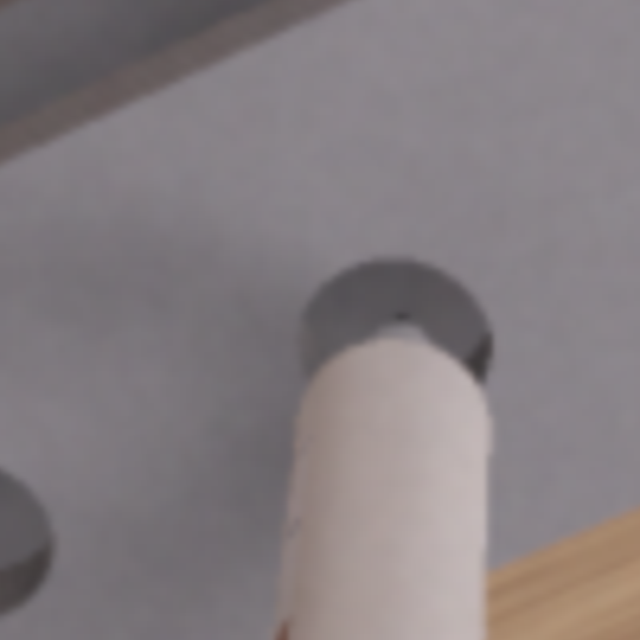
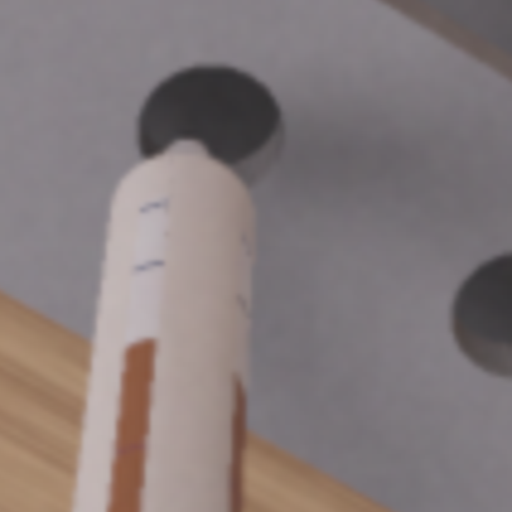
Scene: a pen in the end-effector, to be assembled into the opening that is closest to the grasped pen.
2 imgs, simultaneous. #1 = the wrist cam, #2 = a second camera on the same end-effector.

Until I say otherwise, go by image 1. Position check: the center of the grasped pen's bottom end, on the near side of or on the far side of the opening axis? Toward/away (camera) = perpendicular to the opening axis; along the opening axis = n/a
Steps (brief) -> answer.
Image 1: leading end at [401, 321], opening at [394, 346]
Image 2: leading end at [188, 138], opening at [211, 132]
Let g be the gap along the axis, d the offset away from image 1's camera, and s the offset to the right in image 1
s ≈ 0.3 mm
In image 1 it looks -1.5 mm out along the axis: 0.47 g + 0.88 d = -1.5
In image 2 it looks 0.5 mm out along the axis: 0.41 g - 0.38 d - 0.83 s = 0.5
Solving: g = 0.2 mm, d = -1.8 mm
Answer: Near side
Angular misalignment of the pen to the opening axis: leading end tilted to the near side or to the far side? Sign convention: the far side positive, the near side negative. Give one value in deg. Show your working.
If it were straight, the pen would be seen about 27° from end-on
It's seen about 25° from end-on
Its rear end leans 27 - 25 = 2° to the near side, so its leading end points to the far side
Answer: 2
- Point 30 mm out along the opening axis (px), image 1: [374, 604]
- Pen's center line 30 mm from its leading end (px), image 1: [383, 557]
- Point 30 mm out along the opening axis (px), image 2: [214, 304]
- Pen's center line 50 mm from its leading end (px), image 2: [162, 461]
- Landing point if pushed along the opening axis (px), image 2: [188, 138]
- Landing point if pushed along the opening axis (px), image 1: [402, 320]
